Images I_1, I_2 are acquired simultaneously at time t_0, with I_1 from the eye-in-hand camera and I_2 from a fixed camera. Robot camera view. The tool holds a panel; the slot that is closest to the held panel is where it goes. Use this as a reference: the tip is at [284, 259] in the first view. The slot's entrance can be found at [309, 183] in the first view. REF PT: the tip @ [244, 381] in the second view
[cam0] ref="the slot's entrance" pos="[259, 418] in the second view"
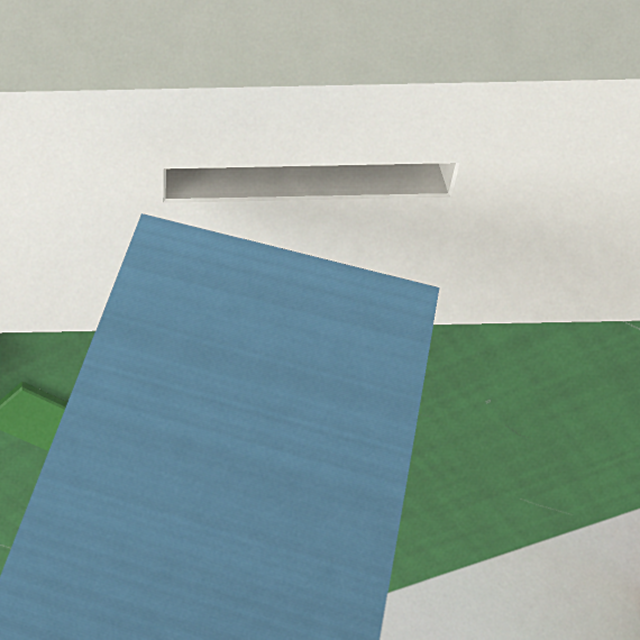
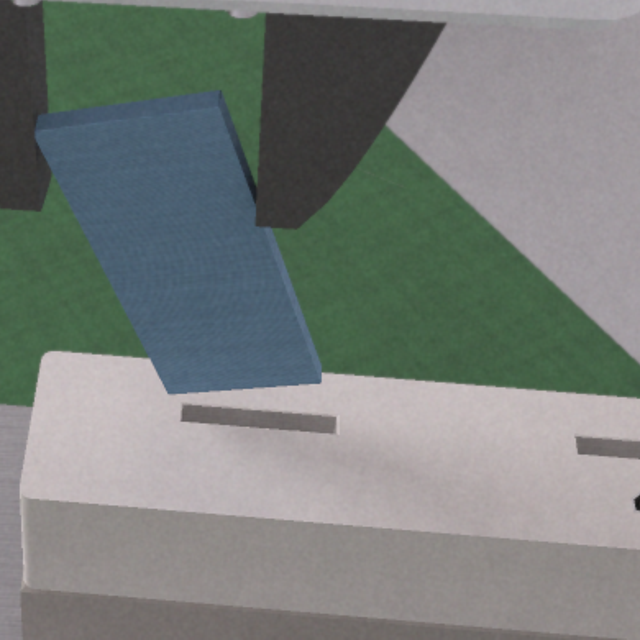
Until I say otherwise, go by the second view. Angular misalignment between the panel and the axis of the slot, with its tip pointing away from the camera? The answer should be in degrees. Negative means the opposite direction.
8.2
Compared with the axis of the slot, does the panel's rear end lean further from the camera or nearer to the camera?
nearer
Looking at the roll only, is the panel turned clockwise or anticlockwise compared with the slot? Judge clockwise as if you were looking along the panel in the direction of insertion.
clockwise
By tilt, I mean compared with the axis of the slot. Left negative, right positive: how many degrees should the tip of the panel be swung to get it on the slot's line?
-17.7°
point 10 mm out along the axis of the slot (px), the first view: [320, 239]
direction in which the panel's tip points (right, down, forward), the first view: [0.31, -0.73, 0.61]
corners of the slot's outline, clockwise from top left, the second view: [182, 403], [337, 415], [337, 433], [181, 420]
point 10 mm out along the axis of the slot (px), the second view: [263, 390]
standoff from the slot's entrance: 12.9 mm
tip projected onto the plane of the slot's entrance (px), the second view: [239, 417]
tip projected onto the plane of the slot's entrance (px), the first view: [272, 185]
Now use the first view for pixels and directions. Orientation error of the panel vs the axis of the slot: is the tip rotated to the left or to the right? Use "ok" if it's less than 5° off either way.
right
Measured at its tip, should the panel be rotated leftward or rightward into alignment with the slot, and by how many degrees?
Leftward, 19.3°
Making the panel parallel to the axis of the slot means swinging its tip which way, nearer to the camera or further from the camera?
further
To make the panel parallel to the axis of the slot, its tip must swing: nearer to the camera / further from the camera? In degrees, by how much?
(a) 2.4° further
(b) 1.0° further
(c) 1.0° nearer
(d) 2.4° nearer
a
